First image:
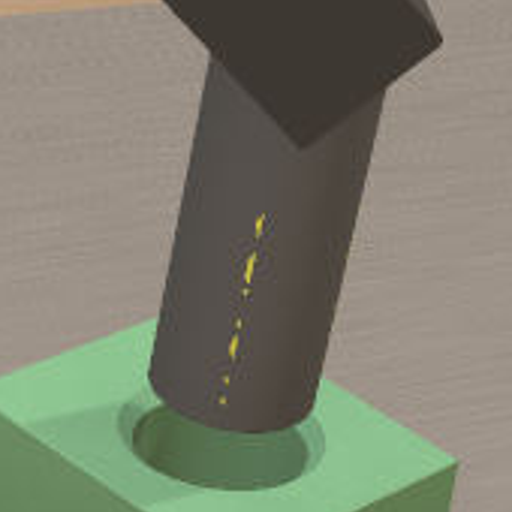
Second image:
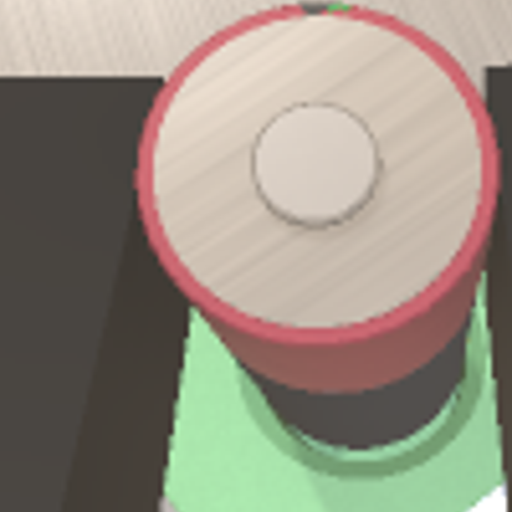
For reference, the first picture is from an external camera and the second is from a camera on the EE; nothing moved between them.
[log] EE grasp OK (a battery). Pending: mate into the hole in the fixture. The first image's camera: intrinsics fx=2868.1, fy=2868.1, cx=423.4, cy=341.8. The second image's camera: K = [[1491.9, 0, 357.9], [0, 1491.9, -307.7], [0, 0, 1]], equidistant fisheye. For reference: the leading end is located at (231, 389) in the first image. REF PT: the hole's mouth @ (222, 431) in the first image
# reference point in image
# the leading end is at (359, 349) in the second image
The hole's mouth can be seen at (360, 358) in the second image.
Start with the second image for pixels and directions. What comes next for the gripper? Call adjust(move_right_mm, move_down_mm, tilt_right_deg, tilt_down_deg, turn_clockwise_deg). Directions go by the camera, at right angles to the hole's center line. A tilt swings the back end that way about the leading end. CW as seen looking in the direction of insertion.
adjust(0.0, 0.3, 0, 3, 0)
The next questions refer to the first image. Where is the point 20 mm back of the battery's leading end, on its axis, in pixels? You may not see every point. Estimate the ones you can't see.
(260, 249)
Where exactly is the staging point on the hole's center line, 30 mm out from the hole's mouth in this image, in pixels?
(252, 222)
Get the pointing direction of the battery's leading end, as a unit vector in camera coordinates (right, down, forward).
[-0.21, 0.85, 0.48]
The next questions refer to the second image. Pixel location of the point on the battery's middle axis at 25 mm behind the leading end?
(348, 306)
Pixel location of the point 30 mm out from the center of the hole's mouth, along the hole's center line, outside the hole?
(351, 328)
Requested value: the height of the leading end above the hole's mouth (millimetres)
6.3
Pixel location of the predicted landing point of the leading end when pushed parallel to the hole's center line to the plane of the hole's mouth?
(360, 355)
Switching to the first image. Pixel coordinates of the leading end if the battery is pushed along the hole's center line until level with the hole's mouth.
(224, 431)
